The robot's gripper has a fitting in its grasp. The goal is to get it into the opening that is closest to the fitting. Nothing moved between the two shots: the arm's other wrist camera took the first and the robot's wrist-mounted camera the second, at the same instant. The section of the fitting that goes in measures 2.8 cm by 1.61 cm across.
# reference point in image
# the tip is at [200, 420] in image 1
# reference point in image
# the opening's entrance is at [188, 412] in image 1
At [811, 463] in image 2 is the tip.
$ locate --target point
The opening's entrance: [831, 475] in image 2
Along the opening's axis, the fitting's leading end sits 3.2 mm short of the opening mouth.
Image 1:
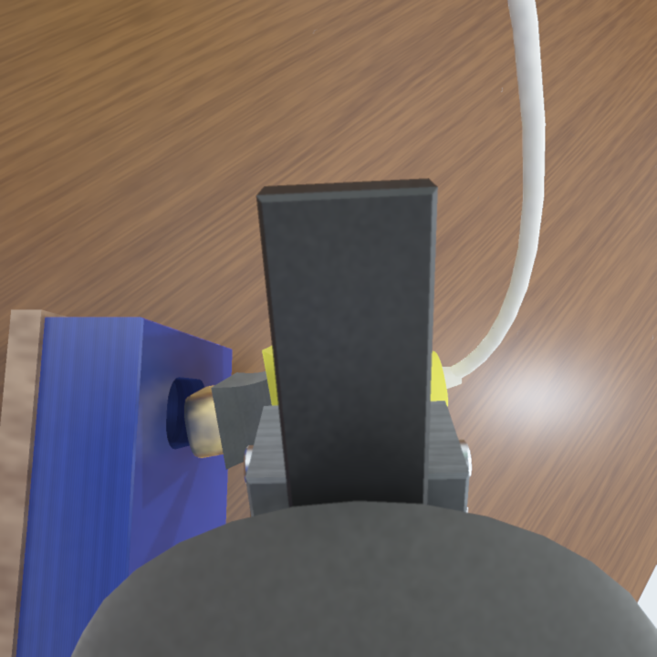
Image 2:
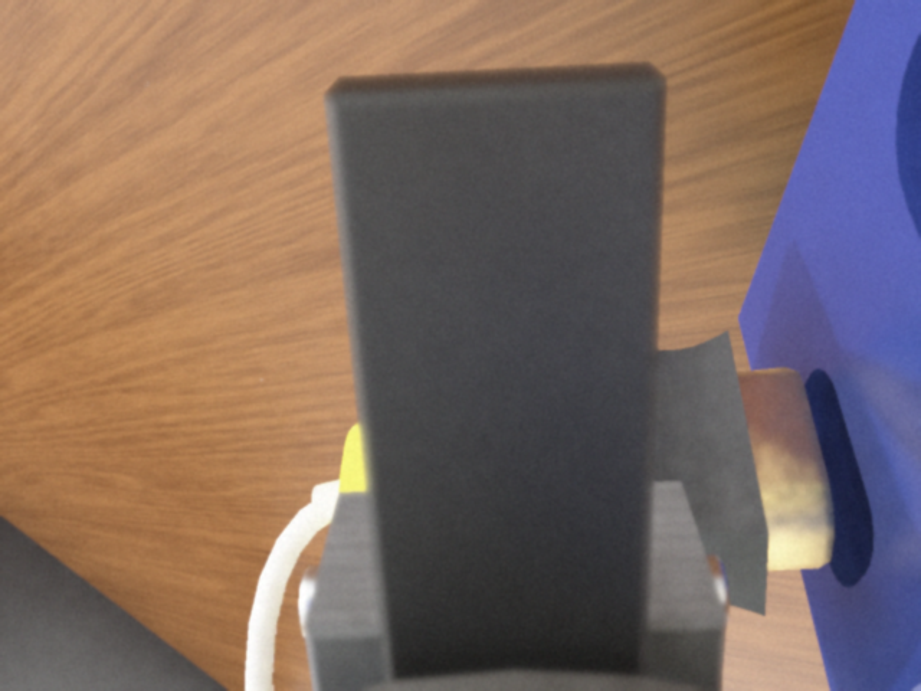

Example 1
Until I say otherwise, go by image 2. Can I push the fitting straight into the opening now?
No. Swing the fitting's tail end 2.1° up in the image and 10.9° toward the camera, pivoting on its tip. Roll it 9.2° clockwise, as seen from its tail end. Move the fitting 1.7 mm down in the image and 1.7 mm away from the camera. Then slide it straight in.

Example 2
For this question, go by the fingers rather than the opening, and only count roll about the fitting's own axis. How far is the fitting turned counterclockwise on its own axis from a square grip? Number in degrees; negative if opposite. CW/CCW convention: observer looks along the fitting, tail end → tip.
-22.8
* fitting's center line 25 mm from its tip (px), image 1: [292, 404]
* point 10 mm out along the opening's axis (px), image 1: [224, 412]
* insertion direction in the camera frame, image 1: [-1.00, 0.00, 0.08]
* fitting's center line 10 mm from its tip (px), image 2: [735, 469]
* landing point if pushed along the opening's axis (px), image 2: [834, 462]
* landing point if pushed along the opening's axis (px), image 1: [188, 420]

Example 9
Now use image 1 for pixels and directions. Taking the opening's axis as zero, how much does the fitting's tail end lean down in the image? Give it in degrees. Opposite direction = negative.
-10.8

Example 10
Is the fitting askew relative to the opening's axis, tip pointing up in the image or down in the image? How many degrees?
10.8° down
